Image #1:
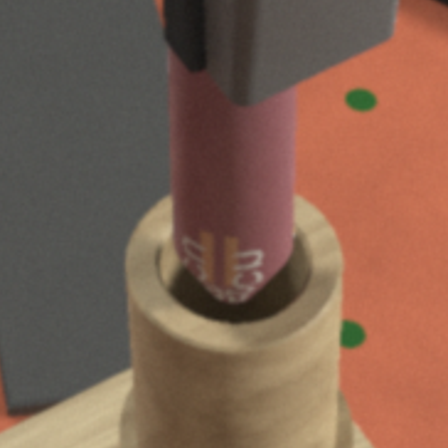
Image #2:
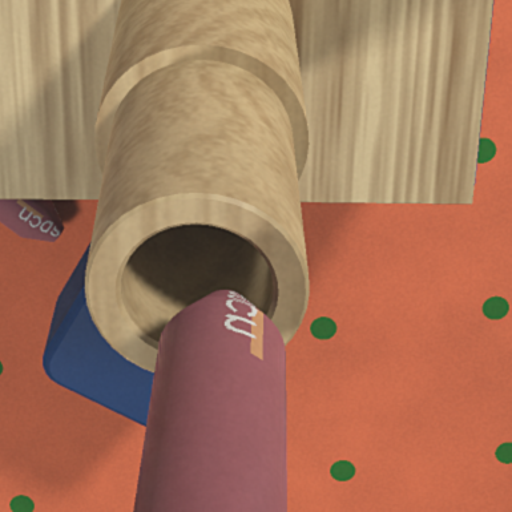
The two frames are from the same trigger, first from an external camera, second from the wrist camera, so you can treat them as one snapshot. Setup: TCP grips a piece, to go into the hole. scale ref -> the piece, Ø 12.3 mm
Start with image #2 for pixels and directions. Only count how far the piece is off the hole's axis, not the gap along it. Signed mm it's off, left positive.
-3 mm
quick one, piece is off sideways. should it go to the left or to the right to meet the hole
to the left
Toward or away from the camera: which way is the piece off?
Away from the camera
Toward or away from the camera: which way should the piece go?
Toward the camera
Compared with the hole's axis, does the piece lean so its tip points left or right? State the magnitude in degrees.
3° right
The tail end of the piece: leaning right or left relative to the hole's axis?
Left
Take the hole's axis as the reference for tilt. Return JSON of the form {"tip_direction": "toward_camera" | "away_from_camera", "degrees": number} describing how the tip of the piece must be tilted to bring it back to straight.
{"tip_direction": "toward_camera", "degrees": 2}
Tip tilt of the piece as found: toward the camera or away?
As found, the tip is tilted 2° away from the camera.
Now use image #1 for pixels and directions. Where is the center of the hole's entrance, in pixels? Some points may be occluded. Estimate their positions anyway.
x=233, y=260
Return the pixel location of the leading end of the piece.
x=233, y=285
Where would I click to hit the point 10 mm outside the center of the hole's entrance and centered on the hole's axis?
x=233, y=200
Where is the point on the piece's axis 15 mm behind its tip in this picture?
x=232, y=188
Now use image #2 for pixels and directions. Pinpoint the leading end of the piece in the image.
x=225, y=309
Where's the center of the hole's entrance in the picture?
x=196, y=292
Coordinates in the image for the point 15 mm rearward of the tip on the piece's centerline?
x=218, y=404
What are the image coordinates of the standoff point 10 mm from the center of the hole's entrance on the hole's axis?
x=194, y=354
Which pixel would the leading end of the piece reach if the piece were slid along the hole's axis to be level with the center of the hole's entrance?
x=224, y=308
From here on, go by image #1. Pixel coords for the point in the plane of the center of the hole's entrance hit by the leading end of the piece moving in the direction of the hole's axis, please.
x=233, y=286
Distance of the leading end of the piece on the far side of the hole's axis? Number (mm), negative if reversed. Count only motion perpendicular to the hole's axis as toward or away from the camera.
-3
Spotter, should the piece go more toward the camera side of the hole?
No
